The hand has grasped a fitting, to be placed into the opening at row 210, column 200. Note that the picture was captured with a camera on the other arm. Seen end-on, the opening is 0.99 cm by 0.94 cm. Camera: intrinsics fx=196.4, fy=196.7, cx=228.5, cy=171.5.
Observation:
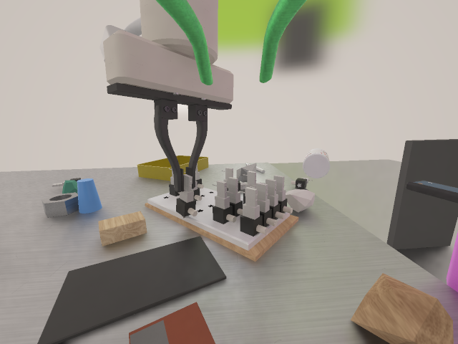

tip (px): (185, 216)
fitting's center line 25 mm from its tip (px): (186, 196)
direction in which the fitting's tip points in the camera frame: [-0.11, 0.96, 0.27]
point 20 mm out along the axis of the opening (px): (199, 195)
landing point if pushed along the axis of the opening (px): (185, 217)

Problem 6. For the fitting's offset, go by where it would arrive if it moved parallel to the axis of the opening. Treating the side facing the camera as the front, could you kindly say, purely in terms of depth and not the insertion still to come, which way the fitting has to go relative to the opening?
Toward the back

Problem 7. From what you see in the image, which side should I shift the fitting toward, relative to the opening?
The right

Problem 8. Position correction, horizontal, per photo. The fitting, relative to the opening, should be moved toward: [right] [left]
Right

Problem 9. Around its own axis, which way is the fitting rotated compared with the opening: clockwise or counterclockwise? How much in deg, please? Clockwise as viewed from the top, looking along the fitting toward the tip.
Hard to tell from this view: somewhere between 9 degrees clockwise and 55 degrees counterclockwise. I'd look again from closer, or from another side.

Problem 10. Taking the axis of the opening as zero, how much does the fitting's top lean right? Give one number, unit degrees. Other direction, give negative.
7

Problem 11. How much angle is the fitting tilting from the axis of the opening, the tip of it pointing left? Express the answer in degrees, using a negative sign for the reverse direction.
7
